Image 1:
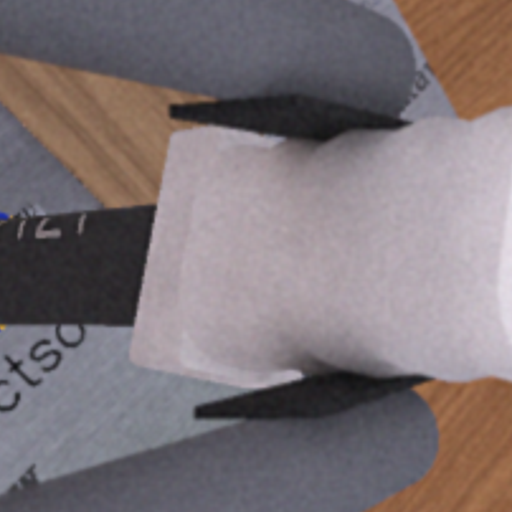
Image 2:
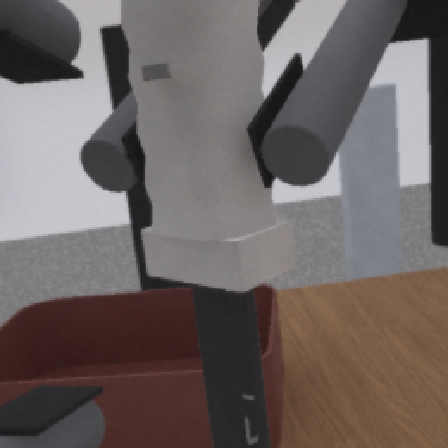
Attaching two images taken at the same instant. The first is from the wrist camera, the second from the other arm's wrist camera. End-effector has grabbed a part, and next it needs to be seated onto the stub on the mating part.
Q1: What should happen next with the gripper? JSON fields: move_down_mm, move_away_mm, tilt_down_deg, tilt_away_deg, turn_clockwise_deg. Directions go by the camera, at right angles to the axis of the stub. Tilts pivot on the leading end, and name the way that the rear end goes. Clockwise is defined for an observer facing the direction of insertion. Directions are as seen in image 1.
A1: {"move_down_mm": 0.0, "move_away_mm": 0.0, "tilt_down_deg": 0, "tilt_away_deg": 0, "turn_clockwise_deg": -4}
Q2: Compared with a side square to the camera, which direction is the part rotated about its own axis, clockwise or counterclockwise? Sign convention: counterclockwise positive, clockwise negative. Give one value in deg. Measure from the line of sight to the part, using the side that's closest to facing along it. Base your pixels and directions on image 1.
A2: -17
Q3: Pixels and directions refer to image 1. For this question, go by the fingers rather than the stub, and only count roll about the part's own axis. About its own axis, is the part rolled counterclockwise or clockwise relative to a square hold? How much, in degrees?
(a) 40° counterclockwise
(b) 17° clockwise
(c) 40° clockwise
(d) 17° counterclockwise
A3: b
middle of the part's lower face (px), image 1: (210, 262)
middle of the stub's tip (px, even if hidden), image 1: (194, 263)
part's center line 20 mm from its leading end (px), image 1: (324, 257)
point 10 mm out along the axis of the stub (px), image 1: (247, 260)
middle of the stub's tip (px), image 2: (221, 287)
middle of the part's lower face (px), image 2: (219, 272)
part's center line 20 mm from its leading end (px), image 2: (207, 171)
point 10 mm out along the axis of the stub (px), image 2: (216, 238)
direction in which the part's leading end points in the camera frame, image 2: [0.12, 0.94, 0.31]
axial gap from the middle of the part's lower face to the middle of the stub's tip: 3.1 mm
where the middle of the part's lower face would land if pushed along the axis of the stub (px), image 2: (221, 287)
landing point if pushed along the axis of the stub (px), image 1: (194, 263)
